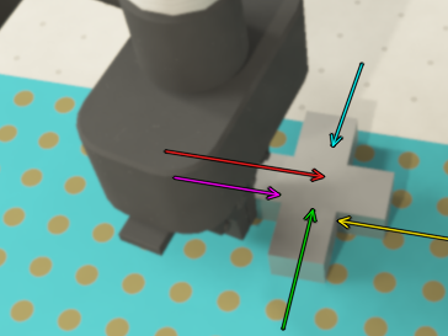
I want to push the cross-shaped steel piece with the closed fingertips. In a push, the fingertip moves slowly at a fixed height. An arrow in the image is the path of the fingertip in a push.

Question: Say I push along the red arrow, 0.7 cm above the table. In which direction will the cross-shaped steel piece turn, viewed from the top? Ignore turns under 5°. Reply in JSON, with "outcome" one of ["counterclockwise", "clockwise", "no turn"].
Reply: {"outcome": "clockwise"}
